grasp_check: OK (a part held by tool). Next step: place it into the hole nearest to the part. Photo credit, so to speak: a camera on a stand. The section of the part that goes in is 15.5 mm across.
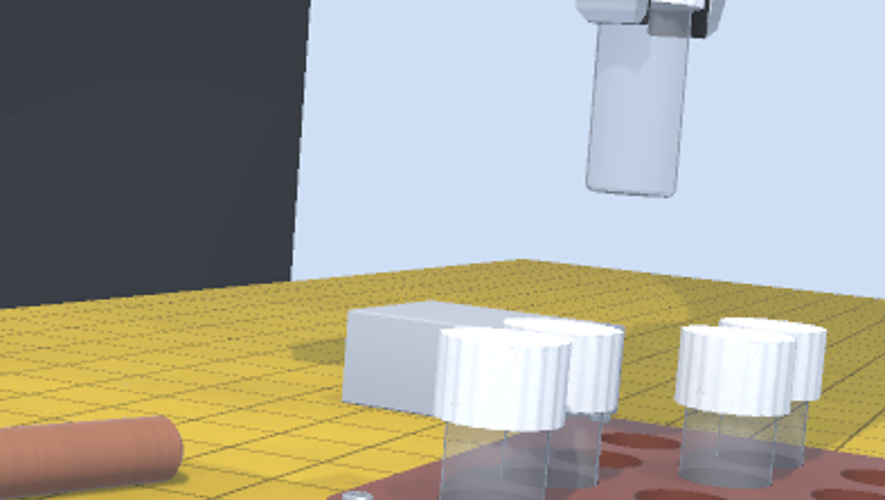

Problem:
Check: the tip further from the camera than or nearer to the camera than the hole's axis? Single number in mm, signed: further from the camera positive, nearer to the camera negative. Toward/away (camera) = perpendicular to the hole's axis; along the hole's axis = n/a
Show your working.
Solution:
Tip at (630, 193), hole at (597, 458)
Gap along the axis ≈ 45.9 mm
Pushed straight in, it lands at (605, 459)
Its miss has a component of 0.7 px nearer to the camera
Scale that way ≈ 1.05 px/mm
Offset = 0.7 / 1.05 = 0.7 mm
So: -0.7
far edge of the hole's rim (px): (598, 450)
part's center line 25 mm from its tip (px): (642, 44)
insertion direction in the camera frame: [-0.09, 0.99, 0.12]
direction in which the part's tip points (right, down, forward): [-0.08, 0.99, 0.13]
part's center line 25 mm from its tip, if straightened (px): (643, 45)
